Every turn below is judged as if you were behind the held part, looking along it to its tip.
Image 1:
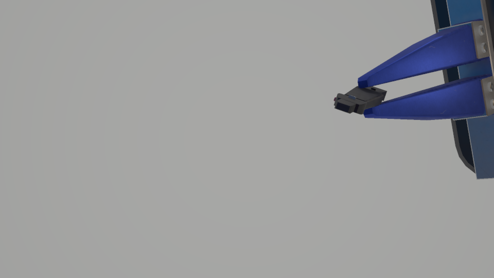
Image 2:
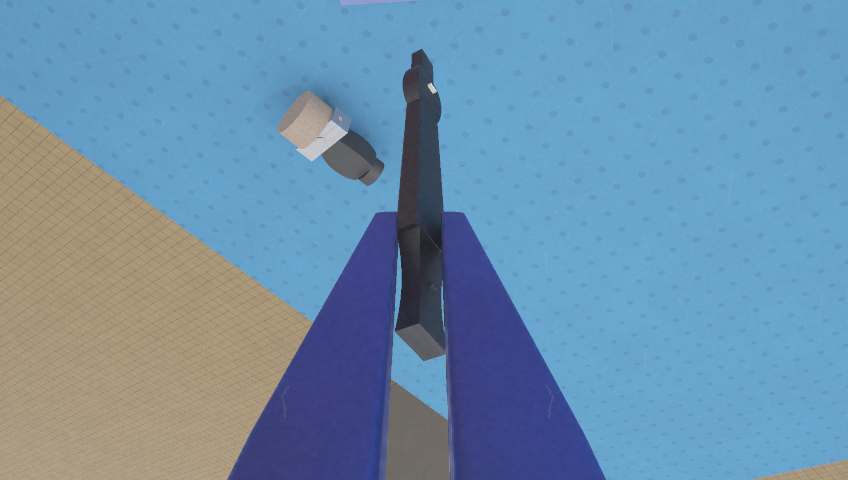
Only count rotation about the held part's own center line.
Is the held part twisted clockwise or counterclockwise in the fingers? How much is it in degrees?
Counterclockwise, 29°

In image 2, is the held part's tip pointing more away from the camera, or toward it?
Away
